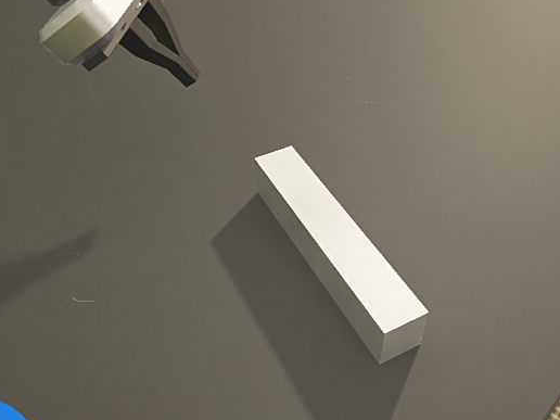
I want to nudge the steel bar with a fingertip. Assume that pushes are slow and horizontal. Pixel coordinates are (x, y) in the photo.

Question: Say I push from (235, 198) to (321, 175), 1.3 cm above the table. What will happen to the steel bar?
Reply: It slides, and turns clockwise by about 25° (seen from above).
